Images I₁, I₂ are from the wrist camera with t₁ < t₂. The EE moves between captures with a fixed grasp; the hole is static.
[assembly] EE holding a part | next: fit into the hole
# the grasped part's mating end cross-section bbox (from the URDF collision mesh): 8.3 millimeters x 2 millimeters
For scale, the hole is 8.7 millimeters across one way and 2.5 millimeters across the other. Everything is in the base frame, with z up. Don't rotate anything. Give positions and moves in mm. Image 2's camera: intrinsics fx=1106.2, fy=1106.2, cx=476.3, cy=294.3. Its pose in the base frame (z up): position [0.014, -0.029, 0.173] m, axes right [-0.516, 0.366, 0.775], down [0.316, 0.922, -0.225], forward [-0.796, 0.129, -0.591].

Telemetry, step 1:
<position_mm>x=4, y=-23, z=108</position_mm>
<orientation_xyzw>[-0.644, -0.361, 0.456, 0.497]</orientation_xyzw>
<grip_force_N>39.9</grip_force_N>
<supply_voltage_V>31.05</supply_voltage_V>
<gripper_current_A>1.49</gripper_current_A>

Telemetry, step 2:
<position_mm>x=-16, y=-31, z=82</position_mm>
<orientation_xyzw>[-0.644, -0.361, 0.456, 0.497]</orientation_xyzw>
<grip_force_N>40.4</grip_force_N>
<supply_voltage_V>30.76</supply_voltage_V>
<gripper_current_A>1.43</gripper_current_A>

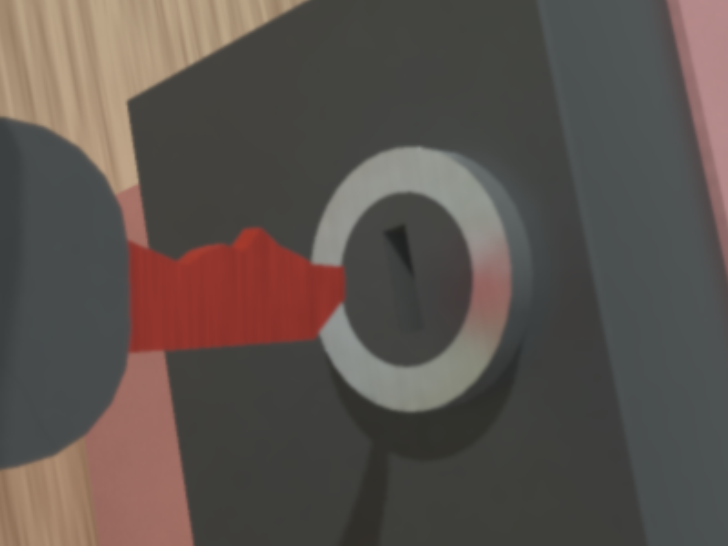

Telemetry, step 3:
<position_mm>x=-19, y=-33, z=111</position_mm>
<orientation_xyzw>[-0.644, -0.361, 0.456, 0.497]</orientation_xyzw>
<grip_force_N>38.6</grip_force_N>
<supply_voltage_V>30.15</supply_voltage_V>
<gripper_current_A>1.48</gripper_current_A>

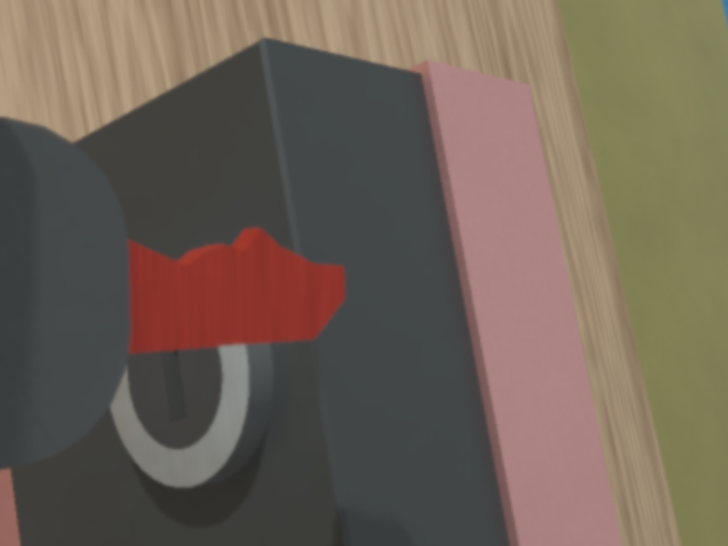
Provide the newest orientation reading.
[-0.644, -0.361, 0.456, 0.497]
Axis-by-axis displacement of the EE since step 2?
x=-3, y=-2, z=29
